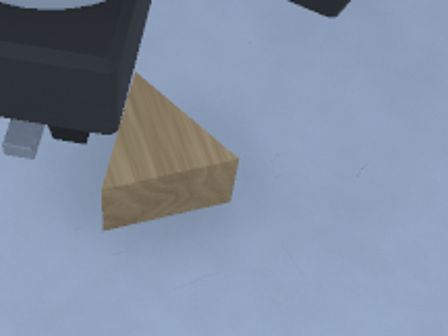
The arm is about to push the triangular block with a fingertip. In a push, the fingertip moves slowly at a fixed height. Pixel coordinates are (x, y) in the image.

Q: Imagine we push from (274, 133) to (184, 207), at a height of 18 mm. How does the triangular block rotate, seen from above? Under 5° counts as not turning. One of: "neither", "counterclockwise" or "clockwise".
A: clockwise

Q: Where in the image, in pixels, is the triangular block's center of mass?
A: (156, 160)

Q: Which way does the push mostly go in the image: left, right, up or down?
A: left
